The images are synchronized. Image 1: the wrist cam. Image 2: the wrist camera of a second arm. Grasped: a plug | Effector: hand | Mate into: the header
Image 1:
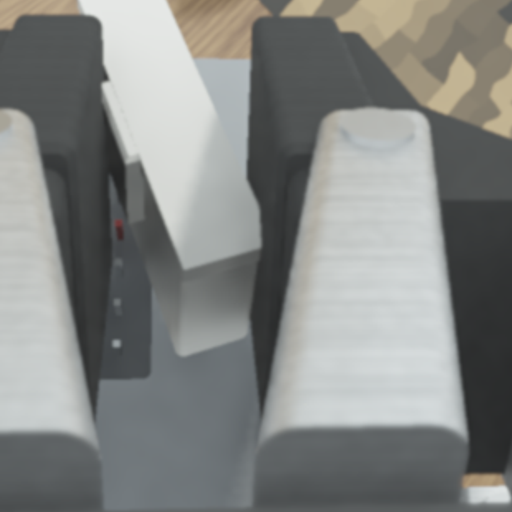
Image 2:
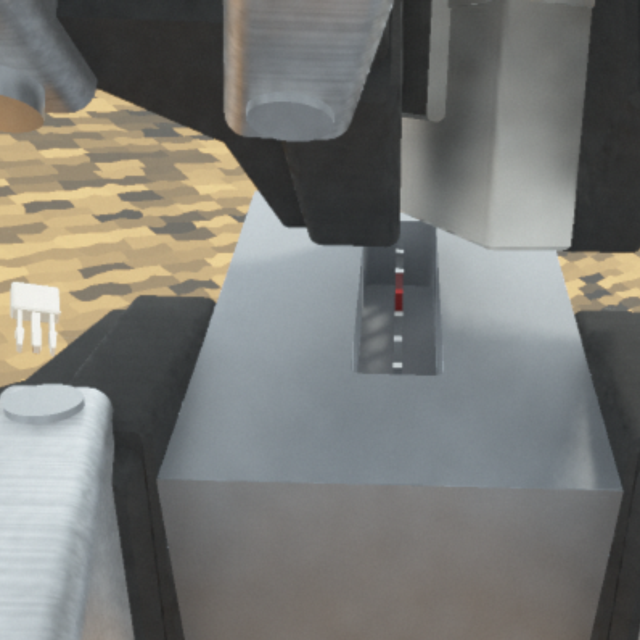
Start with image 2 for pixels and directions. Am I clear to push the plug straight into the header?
No. Tilt the plug's rear end 16 degrees closer to the camera, pivoting on its leading end. Twist it 18 degrees clockwise, as seen from its rear end. Move the plug 4.8 mm left. Then slide it straight in.
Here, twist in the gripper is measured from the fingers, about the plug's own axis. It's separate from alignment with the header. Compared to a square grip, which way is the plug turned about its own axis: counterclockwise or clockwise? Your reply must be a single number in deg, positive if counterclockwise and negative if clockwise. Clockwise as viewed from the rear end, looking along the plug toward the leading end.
18
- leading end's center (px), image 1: (164, 221)
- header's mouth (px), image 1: (117, 238)
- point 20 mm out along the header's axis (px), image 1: (105, 174)
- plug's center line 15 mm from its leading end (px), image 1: (166, 125)
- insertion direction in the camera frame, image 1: [-0.07, 0.31, 0.95]
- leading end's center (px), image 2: (458, 222)
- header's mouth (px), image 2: (399, 287)
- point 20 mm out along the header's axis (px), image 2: (405, 40)
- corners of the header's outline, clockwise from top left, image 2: (365, 219), (436, 221), (444, 376), (350, 373)
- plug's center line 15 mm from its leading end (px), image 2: (471, 23)
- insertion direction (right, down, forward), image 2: [-0.05, 0.78, 0.62]
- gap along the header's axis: 6.0 mm
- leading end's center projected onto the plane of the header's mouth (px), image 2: (454, 288)
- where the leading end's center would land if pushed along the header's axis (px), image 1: (164, 237)
